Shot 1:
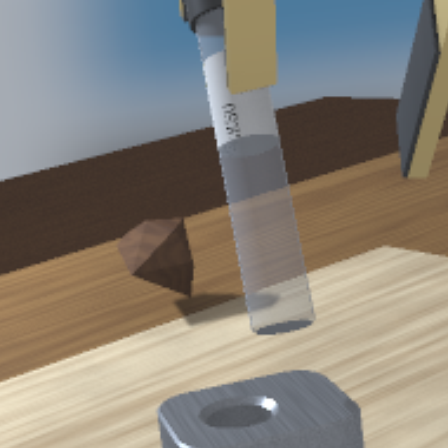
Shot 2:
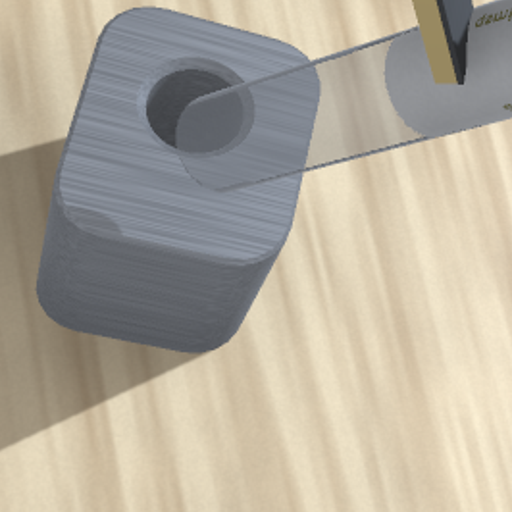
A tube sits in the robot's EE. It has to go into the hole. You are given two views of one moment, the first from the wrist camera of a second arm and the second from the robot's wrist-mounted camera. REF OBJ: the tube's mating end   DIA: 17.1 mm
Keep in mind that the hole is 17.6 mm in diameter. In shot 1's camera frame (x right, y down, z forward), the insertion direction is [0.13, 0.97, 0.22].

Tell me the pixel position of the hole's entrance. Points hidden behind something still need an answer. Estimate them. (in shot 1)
(238, 411)
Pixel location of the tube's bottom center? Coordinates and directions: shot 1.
(284, 327)
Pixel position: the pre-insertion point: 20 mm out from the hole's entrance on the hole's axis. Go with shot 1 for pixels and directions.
(229, 339)
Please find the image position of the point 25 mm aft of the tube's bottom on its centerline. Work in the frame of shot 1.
(266, 237)
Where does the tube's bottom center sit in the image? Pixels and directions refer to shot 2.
(215, 144)
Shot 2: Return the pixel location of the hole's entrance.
(196, 106)
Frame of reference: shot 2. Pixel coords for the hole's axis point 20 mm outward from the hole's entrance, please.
(213, 56)
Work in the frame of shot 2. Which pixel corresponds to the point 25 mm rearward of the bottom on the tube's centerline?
(311, 116)
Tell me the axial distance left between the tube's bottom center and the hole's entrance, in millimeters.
18.7
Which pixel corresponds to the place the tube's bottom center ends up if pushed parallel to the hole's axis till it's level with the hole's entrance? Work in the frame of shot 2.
(199, 187)
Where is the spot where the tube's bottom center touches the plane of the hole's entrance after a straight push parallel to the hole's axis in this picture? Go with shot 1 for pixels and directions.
(291, 394)
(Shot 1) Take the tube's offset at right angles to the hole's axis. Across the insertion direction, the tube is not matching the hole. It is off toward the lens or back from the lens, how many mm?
Back from the lens, 8.1 mm.
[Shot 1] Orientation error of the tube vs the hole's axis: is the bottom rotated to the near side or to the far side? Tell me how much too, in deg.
30° to the near side
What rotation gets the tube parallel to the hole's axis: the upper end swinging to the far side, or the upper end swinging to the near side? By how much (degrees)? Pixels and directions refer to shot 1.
30° to the near side
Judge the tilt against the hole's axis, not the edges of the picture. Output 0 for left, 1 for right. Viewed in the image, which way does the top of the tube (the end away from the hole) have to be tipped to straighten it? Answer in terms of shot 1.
1
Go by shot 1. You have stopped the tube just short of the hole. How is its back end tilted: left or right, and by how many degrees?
Left, 4°
